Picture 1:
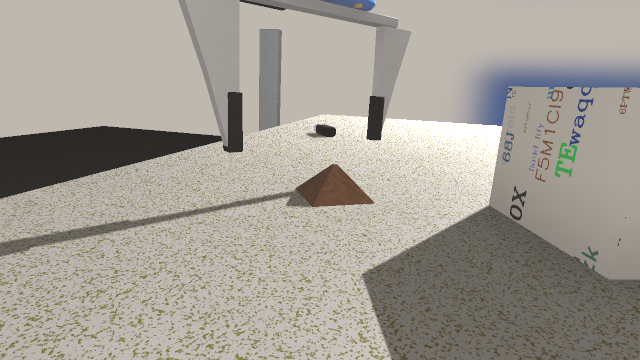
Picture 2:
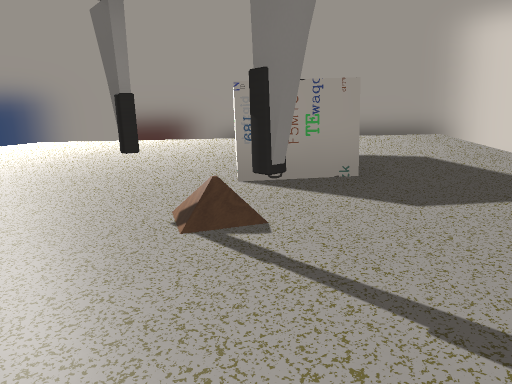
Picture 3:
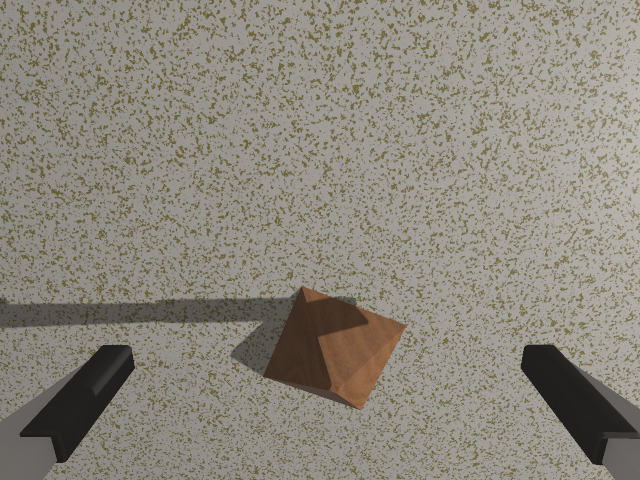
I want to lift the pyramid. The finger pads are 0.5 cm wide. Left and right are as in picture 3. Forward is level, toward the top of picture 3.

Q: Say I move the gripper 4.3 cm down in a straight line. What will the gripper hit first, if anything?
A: The table
